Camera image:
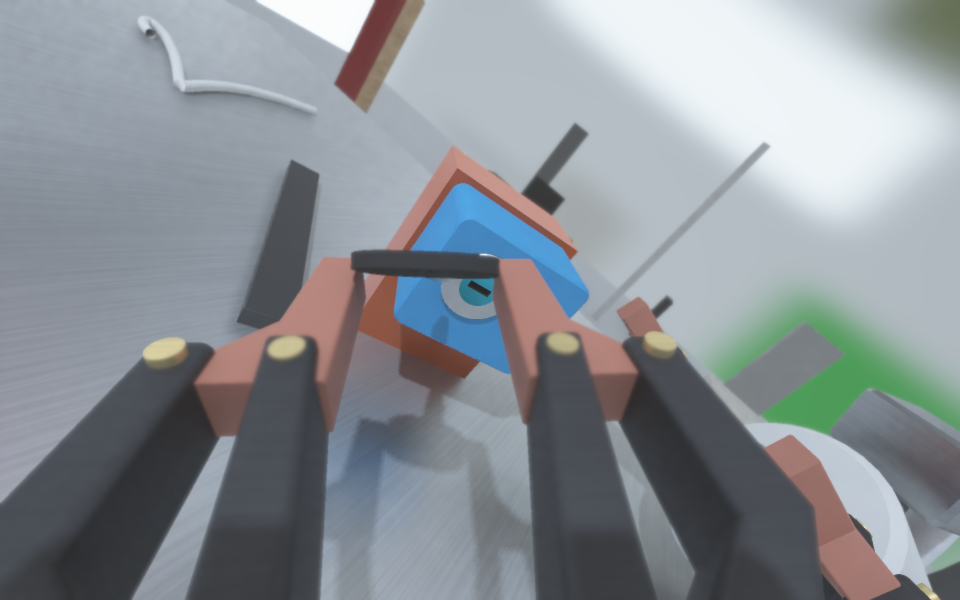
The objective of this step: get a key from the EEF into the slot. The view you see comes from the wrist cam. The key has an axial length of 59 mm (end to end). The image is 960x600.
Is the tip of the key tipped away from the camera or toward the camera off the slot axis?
away

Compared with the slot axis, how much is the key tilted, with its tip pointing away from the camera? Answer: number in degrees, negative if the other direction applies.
34

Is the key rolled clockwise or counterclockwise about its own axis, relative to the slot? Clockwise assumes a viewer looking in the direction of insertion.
counterclockwise

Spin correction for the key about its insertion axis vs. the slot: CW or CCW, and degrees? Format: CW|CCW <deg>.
CW 32

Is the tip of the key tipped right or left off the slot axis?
right

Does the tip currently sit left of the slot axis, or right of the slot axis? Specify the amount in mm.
9.8 mm left

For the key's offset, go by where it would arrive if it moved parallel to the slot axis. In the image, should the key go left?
No

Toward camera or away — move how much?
9.6 mm away from the camera.
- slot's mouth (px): (479, 288)
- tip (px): (447, 279)
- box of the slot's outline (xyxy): [466, 280, 491, 297]
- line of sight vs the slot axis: 32°
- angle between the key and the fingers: 34°
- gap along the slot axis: 7.3 mm
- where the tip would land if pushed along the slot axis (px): (446, 267)
